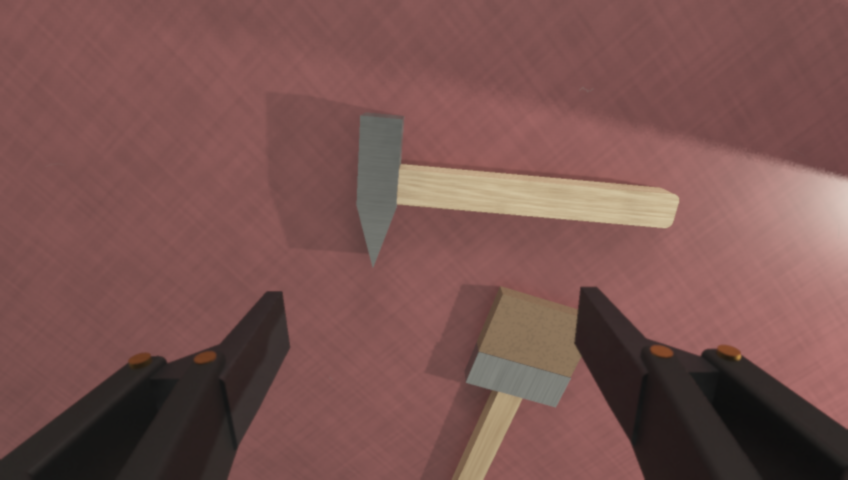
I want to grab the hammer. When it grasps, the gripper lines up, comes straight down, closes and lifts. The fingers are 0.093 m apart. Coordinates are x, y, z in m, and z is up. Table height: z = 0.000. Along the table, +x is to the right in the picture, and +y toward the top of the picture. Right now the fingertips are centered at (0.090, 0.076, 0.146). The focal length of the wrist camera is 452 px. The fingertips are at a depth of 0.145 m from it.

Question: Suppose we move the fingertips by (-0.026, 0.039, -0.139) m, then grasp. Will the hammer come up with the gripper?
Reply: Yes.

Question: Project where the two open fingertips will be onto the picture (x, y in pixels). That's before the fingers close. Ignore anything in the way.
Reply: (305, 139) and (465, 136)

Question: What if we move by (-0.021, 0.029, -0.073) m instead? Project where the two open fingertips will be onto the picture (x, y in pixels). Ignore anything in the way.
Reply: (281, 182) and (487, 178)

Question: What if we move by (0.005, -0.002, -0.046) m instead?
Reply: (332, 269) and (555, 265)
